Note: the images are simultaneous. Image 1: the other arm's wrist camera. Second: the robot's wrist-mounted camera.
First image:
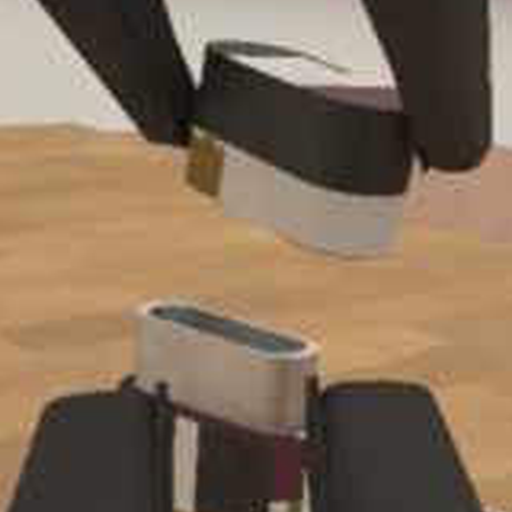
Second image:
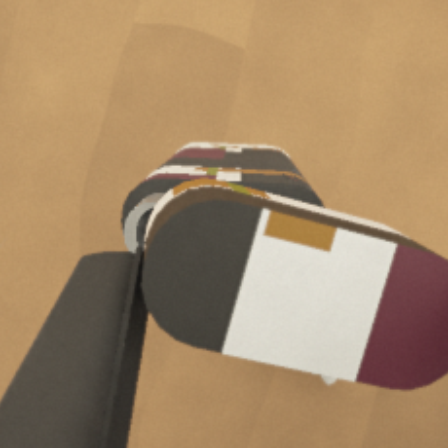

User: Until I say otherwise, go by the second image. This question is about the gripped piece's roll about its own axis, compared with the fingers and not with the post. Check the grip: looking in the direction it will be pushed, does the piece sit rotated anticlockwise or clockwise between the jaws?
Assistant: It sits rotated clockwise between the jaws.

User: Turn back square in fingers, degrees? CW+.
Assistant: -19°

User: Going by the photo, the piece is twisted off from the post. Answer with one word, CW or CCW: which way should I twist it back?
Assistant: CCW

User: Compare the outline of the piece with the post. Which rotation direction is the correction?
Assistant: Counterclockwise

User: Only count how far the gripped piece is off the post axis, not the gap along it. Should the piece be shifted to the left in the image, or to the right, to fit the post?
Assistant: It should be shifted to the left.

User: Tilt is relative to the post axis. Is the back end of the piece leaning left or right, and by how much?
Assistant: Right, 7°
